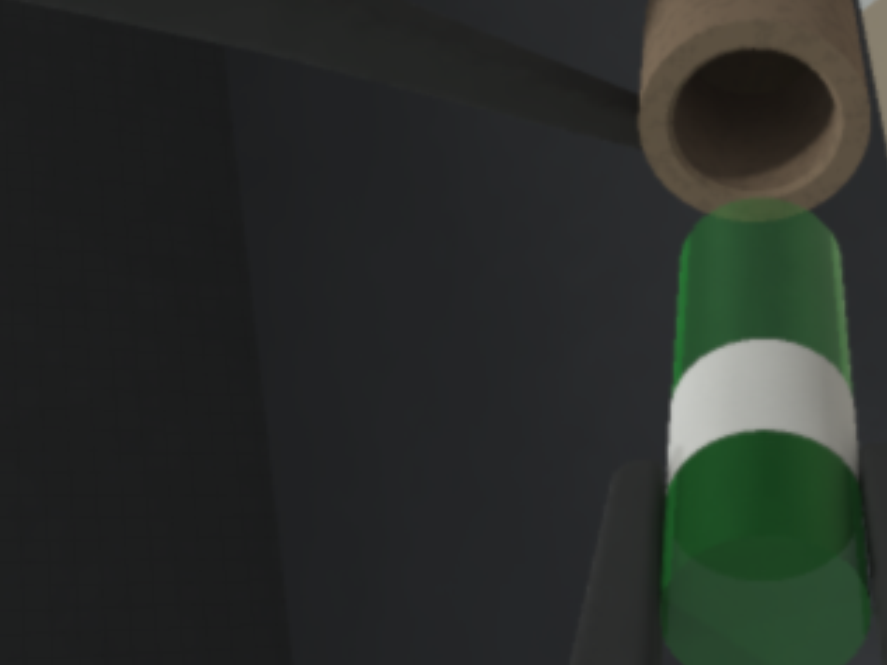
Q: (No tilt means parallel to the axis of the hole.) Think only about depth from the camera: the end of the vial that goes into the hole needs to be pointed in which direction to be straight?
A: Toward the camera
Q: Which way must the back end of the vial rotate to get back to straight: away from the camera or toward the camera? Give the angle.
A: Away from the camera, 2°
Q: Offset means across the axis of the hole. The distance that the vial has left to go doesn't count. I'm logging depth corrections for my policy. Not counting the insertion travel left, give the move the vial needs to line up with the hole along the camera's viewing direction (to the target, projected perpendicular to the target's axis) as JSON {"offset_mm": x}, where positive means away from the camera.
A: {"offset_mm": -7.0}
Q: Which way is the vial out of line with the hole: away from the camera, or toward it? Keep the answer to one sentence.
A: It is out of line away from the camera.
